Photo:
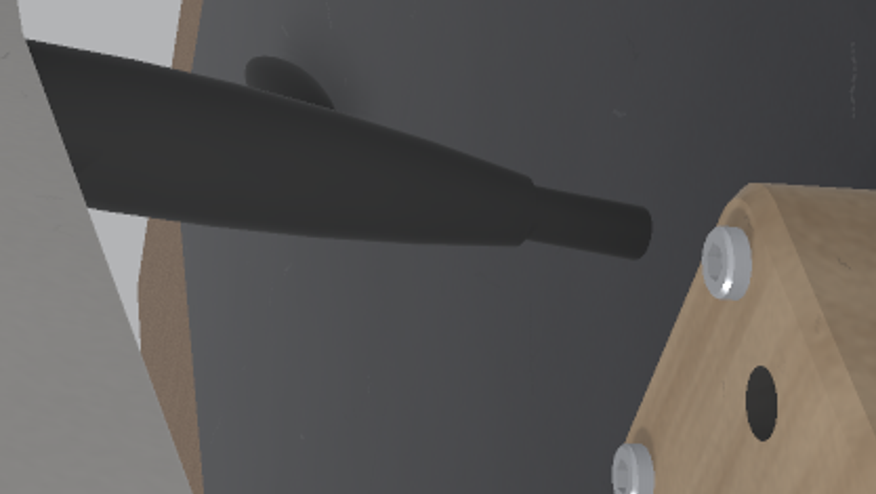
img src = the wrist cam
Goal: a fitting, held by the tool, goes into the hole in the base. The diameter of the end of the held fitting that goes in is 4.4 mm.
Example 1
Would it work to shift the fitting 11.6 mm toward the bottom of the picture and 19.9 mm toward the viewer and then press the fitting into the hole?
No. Tilt the fitting's tail end 6.5° toward the bottom of the picture and 5.4° away from the viewer, pivoting on its tip. Then make that move, and slide it straight in.
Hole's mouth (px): (761, 403)
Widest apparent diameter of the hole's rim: 76 px
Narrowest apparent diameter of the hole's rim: 32 px
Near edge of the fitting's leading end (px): (652, 233)
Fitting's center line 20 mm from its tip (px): (395, 187)
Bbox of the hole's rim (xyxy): [745, 365, 777, 441]
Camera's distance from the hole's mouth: 14.2 cm
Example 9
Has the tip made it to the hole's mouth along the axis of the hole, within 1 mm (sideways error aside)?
Yes
